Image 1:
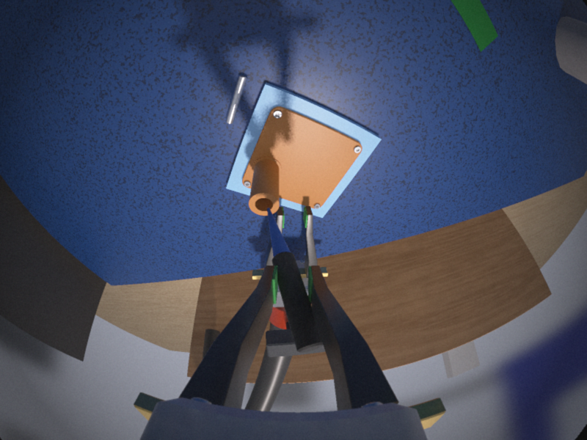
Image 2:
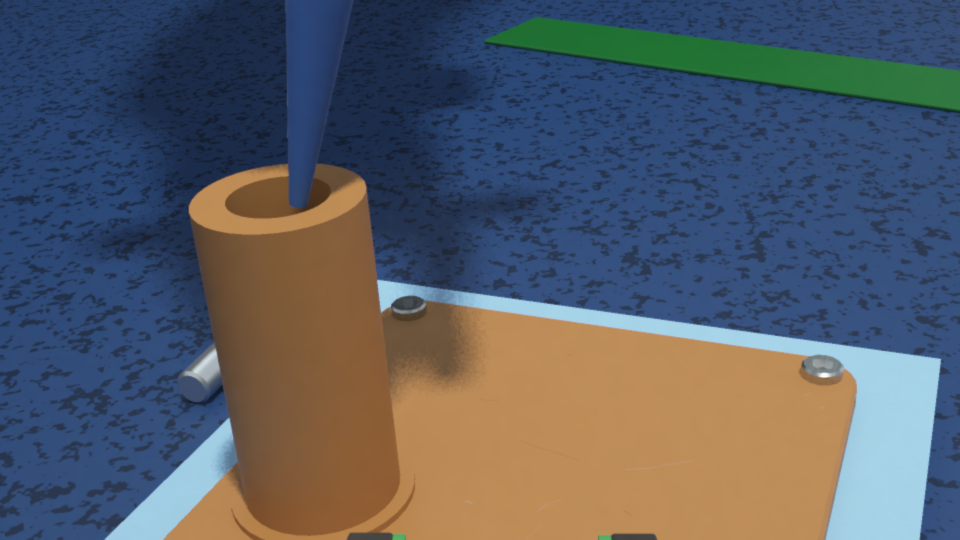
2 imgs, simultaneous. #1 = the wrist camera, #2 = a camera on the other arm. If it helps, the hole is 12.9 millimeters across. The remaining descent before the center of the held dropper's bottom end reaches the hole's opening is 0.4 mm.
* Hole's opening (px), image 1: (263, 204)
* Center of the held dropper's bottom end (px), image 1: (268, 208)
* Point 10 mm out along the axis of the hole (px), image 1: (263, 214)
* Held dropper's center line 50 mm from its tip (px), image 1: (285, 267)
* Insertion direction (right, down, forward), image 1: [-0.03, -0.71, 0.70]
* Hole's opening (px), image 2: (278, 196)
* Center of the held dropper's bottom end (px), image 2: (298, 204)
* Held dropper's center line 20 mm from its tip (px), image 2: (314, 41)
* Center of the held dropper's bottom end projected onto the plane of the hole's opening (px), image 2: (298, 207)
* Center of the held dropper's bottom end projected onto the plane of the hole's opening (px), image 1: (268, 208)
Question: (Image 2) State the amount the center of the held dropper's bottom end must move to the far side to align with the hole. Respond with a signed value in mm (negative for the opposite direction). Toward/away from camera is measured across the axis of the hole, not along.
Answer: +4.2
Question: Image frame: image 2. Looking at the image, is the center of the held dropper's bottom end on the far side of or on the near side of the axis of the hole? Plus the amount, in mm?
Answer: Near side, 4.2 mm
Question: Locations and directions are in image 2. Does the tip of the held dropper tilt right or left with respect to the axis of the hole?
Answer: Left
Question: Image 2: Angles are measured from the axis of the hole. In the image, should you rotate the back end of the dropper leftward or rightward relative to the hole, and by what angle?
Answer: Leftward, 13°
